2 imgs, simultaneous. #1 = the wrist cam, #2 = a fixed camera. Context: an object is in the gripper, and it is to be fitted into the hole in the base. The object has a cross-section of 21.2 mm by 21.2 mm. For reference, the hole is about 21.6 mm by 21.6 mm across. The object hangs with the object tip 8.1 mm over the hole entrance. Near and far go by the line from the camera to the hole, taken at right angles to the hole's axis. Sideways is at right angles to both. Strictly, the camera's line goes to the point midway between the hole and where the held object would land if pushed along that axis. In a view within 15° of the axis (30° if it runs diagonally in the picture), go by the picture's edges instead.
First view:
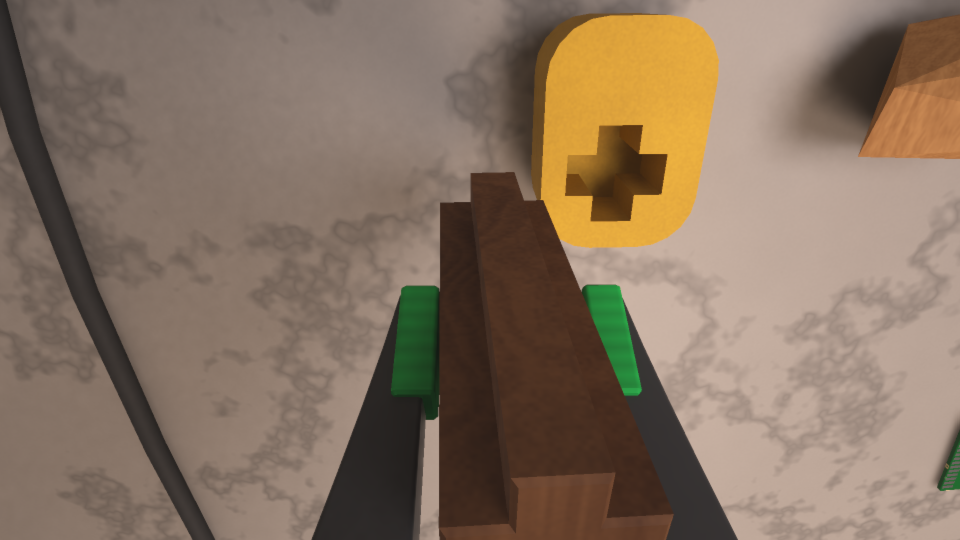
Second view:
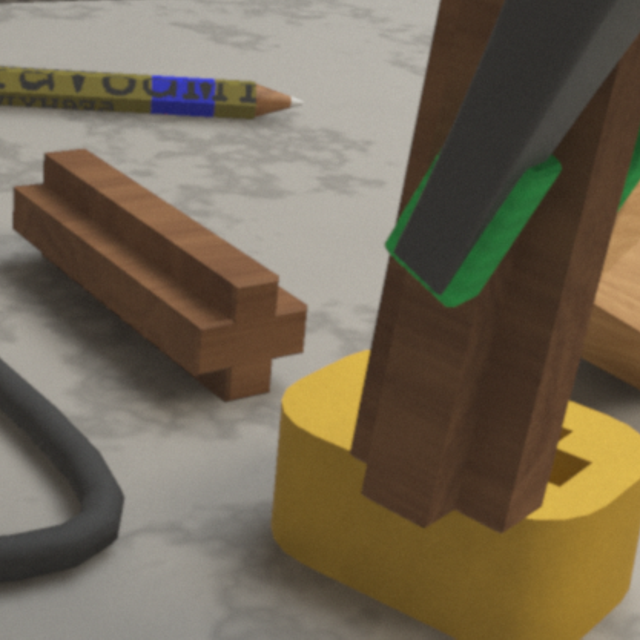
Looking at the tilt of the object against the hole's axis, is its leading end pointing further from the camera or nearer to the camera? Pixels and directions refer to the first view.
Nearer
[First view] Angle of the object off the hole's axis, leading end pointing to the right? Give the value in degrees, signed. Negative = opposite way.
0
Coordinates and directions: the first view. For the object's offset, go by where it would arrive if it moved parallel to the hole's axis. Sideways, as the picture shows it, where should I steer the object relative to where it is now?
Further right
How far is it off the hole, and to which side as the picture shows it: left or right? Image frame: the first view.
27.7 mm to the left
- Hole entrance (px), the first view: [615, 175]
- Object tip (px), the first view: [491, 219]
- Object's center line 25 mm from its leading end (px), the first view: [503, 283]
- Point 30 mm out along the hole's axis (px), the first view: [660, 227]
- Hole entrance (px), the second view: [505, 446]
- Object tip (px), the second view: [443, 484]
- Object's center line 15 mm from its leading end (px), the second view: [470, 368]
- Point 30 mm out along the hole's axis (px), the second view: [536, 236]
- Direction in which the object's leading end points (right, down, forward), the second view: [-0.18, 0.91, 0.37]
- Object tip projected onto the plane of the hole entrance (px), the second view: [435, 544]
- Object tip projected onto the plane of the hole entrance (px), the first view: [489, 206]
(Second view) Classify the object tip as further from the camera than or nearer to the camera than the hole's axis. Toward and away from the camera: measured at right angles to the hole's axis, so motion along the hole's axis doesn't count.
Nearer
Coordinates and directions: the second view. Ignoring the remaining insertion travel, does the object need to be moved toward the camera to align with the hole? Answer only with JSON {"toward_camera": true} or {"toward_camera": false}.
{"toward_camera": false}
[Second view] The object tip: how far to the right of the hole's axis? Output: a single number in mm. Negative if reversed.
-6.9
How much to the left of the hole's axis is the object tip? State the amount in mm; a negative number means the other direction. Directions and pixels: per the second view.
6.9
